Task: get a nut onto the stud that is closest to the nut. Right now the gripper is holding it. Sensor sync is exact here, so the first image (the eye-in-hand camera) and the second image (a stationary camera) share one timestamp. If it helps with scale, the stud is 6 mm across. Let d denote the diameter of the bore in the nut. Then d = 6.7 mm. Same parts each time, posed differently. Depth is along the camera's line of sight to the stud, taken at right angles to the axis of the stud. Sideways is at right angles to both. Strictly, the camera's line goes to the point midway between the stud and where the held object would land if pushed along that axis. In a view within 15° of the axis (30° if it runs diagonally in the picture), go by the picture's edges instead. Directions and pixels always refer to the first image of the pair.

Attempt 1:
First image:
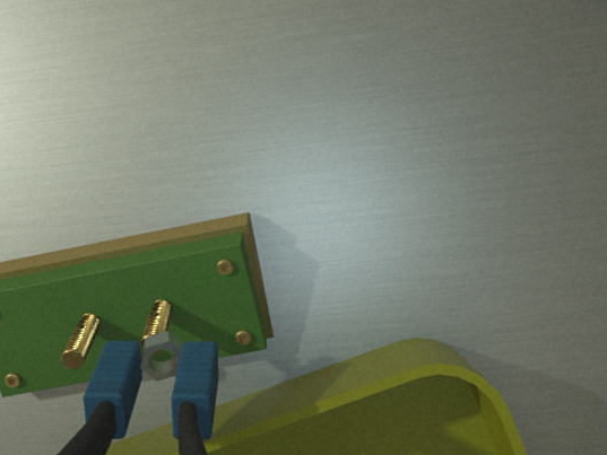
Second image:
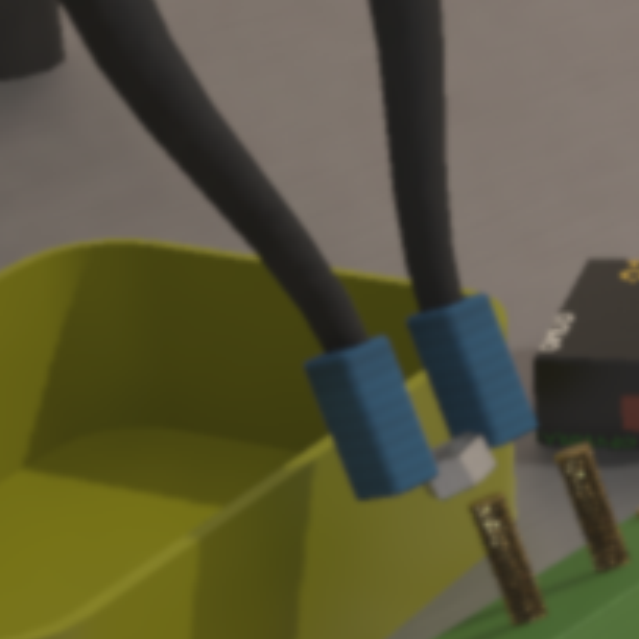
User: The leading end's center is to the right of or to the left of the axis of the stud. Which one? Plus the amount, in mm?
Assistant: right, 2.8 mm

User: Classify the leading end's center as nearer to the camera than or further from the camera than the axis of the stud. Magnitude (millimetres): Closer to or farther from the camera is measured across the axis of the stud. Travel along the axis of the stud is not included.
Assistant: nearer, 2.1 mm

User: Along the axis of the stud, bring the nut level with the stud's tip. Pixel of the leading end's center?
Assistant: [164, 341]

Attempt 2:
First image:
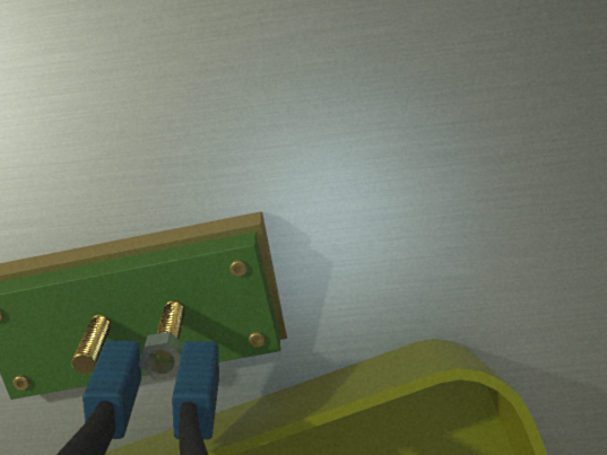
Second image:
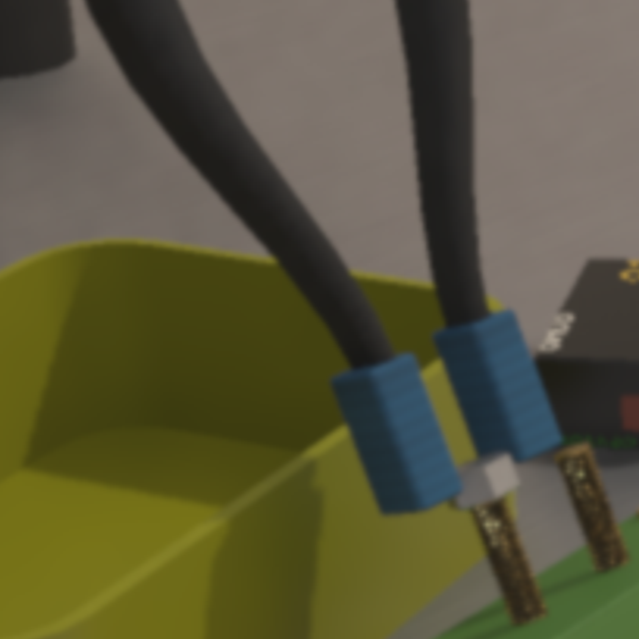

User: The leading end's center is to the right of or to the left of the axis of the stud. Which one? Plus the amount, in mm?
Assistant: 0.0 mm

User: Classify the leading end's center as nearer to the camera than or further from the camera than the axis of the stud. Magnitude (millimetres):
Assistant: 0.0 mm

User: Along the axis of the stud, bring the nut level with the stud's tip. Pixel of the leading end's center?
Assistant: [164, 349]

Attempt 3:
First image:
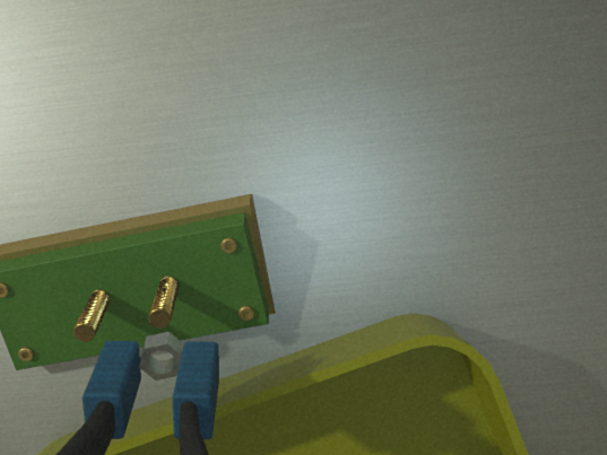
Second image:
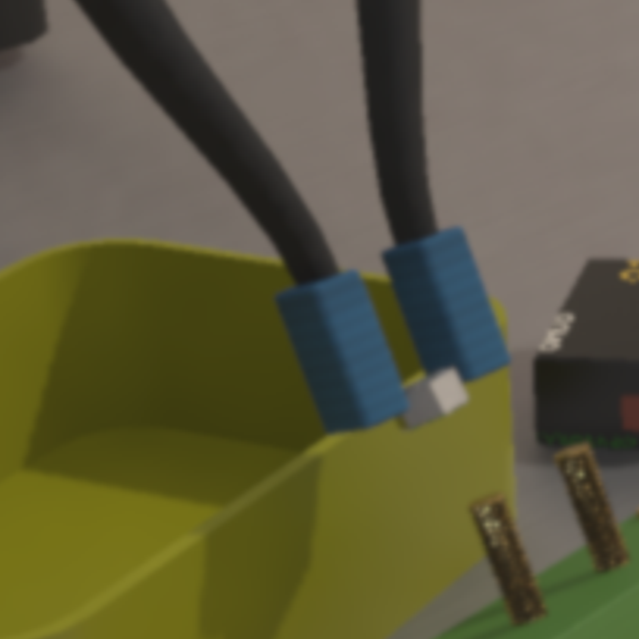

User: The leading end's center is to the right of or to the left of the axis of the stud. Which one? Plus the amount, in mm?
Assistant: right, 2.9 mm

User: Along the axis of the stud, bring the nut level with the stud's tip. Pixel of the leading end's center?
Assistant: [170, 319]

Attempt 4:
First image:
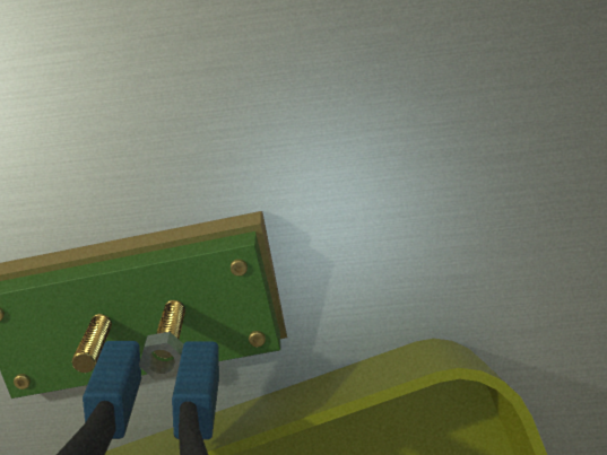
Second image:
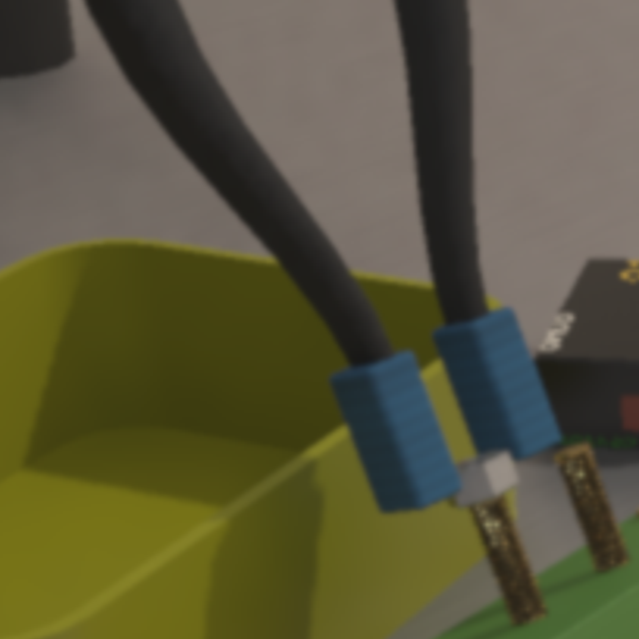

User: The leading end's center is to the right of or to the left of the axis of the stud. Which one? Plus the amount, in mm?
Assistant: 0.0 mm

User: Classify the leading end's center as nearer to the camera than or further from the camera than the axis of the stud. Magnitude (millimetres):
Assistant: 0.0 mm

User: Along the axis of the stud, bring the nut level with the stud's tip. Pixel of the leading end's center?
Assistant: [164, 348]

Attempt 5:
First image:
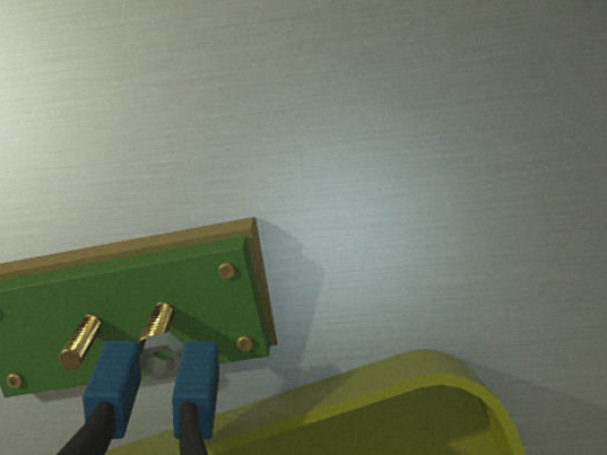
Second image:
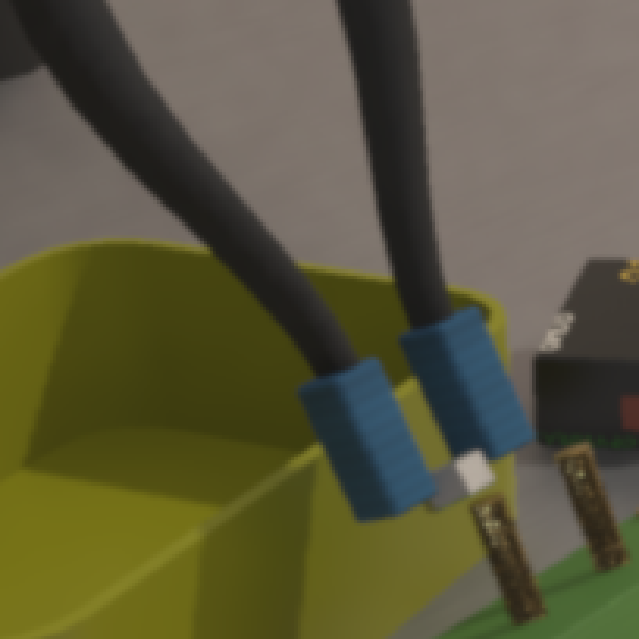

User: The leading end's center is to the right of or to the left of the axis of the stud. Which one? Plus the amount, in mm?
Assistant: right, 3.6 mm

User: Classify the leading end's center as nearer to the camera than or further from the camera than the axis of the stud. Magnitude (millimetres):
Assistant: nearer, 2.3 mm

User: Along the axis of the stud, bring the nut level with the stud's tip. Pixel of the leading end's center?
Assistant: [165, 345]

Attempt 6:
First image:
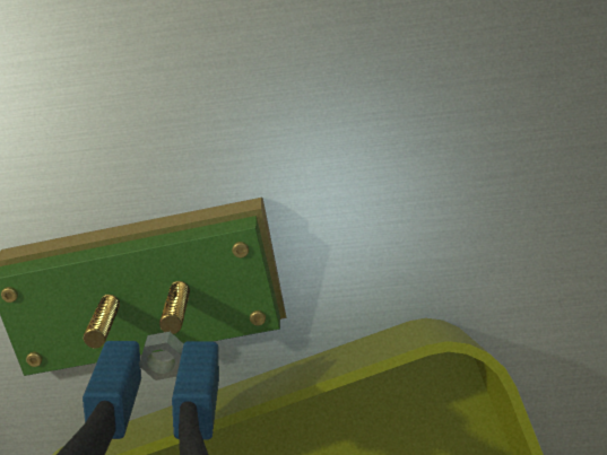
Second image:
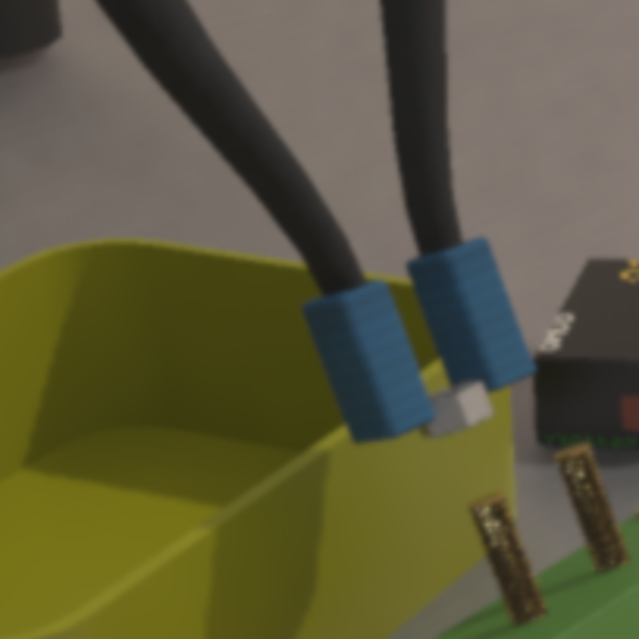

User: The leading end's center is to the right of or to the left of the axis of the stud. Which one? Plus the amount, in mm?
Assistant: 0.0 mm

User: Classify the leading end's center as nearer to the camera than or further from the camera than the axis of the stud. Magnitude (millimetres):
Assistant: further, 0.2 mm

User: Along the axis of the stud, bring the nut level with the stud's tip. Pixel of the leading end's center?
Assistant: [170, 325]
